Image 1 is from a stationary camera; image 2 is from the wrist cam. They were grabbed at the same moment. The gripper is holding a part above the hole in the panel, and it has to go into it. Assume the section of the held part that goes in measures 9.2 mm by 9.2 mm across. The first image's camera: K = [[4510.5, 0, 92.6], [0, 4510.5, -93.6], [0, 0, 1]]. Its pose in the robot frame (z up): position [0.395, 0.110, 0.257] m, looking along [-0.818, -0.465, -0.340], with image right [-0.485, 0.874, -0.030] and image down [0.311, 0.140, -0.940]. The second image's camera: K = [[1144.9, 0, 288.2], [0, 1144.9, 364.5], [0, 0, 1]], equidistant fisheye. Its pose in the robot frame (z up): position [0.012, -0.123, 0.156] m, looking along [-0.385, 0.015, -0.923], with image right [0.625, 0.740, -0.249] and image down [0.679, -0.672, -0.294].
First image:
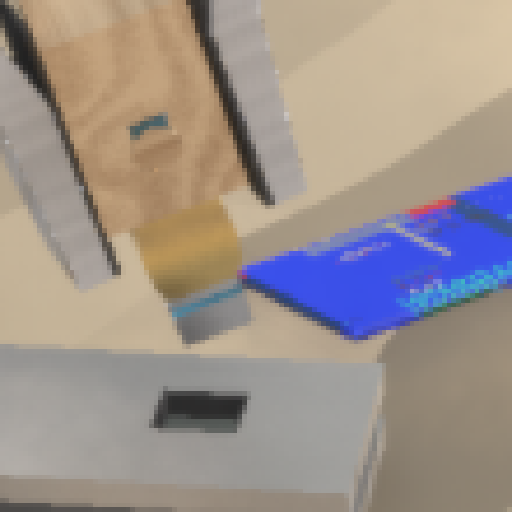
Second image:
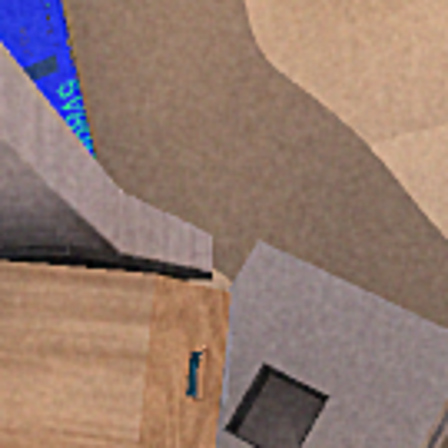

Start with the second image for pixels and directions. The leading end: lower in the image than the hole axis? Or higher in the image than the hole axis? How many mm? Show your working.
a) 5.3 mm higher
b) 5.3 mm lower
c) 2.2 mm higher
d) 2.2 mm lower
Leading end at x=197, y=364, hole at x=276, y=413
Gap along the axis ≈ 7.9 mm
Pushed straight in, it lands at x=215, y=380
Its miss has a component of 37.3 px up in the image
Scale that way ≈ 6.99 px/mm
Offset = 37.3 / 6.99 = 5.3 mm
Final answer: a

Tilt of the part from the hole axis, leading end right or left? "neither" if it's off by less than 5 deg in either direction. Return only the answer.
neither

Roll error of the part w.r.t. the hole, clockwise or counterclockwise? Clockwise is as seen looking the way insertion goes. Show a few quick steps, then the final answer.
Across its leading end, its midline runs from x=193, y=396 to x=200, y=331
Matched to the hole, that would run from x=183, y=393 to x=211, y=334
So it's rolled about 21° counterclockwise
Final answer: counterclockwise

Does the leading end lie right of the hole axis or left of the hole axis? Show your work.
Leading end at x=197, y=364, hole at x=276, y=413
Gap along the axis ≈ 7.9 mm
Pushed straight in, it lands at x=215, y=380
Its miss has a component of 61.4 px left
Scale that way ≈ 6.99 px/mm
Offset = 61.4 / 6.99 = 8.8 mm
Final answer: left

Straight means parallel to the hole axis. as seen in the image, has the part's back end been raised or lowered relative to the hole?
it's been lowered.

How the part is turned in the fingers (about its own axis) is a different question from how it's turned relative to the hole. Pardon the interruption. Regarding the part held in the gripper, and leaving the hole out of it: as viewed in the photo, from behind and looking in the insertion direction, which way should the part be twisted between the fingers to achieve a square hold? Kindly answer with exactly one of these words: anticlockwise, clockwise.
anticlockwise

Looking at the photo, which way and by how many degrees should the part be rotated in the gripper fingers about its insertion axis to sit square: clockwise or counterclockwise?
counterclockwise, 7°

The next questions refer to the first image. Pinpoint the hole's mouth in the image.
x=199, y=411

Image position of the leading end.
x=211, y=317

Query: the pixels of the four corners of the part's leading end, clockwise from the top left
x=171, y=312, x=236, y=287, x=252, y=322, x=186, y=347

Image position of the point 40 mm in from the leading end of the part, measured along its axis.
x=117, y=51

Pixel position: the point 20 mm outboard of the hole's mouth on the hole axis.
x=196, y=262

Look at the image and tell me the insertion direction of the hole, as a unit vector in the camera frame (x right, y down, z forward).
[0.03, 0.94, 0.34]

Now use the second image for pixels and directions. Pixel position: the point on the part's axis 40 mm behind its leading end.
x=85, y=363

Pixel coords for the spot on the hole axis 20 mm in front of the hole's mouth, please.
x=233, y=371

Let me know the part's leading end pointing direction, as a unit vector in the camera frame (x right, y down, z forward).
[0.20, 0.00, 0.98]

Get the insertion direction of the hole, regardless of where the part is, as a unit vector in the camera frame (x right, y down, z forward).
[0.25, 0.29, 0.92]

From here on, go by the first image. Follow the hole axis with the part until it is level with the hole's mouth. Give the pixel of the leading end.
x=212, y=374
